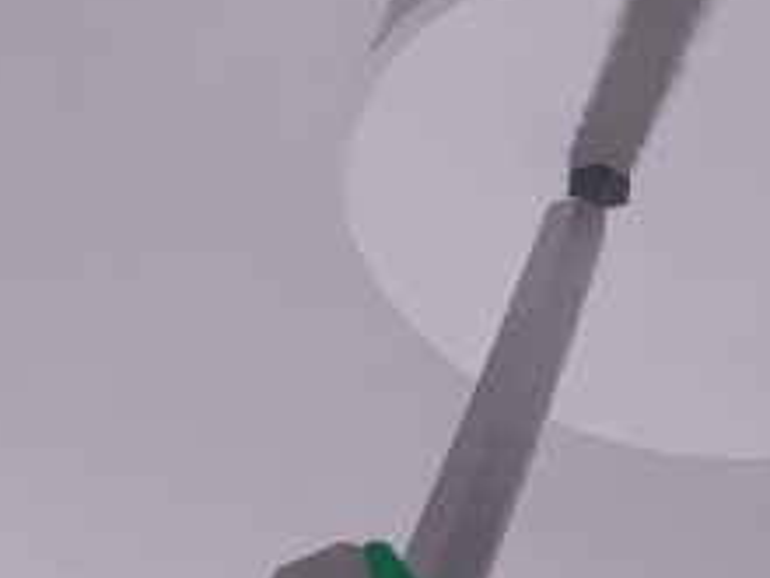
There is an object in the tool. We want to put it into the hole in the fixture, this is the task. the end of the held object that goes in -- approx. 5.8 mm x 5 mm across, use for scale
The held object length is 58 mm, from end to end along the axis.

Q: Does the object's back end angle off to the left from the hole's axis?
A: Yes
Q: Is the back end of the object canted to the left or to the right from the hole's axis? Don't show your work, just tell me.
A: Left
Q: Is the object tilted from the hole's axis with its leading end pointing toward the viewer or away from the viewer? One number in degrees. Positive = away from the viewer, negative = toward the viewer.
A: 11.5
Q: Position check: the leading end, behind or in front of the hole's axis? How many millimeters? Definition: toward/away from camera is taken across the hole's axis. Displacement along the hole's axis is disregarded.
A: 0 mm
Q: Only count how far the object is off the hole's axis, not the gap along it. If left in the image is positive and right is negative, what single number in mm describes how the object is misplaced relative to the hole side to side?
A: +1 mm
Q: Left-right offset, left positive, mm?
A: 1 mm
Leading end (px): (577, 220)
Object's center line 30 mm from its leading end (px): (484, 472)
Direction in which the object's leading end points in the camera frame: [0.36, -0.42, 0.83]
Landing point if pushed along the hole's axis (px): (585, 185)
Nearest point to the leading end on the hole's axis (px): (590, 223)
